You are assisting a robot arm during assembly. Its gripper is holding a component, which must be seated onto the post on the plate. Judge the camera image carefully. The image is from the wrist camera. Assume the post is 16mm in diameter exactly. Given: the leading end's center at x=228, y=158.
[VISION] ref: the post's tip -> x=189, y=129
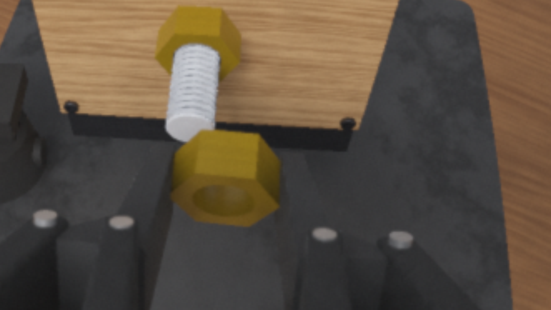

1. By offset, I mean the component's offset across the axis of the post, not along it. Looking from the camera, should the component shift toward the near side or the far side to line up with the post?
Far side

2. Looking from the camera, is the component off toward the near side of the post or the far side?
Near side

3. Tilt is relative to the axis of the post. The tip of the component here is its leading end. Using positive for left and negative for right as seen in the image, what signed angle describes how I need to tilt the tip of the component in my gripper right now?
3°
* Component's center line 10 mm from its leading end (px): x=225, y=189
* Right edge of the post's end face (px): x=212, y=131
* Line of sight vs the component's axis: 57 deg
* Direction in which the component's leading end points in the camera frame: [0.09, -0.80, 0.59]

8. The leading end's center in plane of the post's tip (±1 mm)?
No
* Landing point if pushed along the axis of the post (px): x=232, y=90
